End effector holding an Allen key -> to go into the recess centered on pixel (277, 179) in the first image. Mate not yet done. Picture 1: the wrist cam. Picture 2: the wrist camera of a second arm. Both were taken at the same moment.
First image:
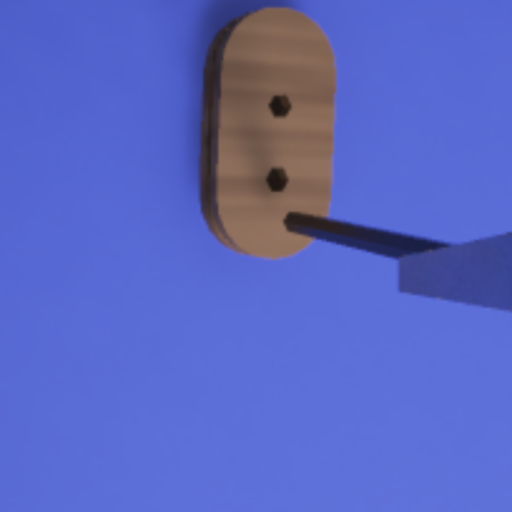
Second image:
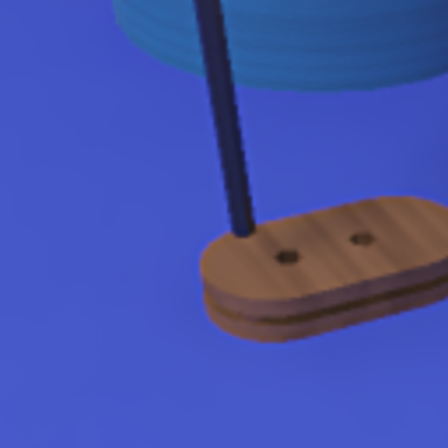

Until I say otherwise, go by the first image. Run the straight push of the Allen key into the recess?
No. Tilt the Allen key's rear end 6.4 degrees away from the camera, pivoting on its leading end. Move the Allen key 7.2 mm up in the image and 0.5 mm towards the camera. Then slide it straight in.
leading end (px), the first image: [292, 221]
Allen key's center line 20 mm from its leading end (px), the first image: [341, 232]
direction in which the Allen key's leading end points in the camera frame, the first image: [-0.50, -0.17, 0.85]
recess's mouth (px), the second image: [288, 257]
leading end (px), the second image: [244, 233]
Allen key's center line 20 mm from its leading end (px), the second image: [224, 107]
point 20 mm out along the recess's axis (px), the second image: [280, 141]
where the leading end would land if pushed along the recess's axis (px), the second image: [247, 267]
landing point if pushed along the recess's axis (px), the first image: [276, 219]
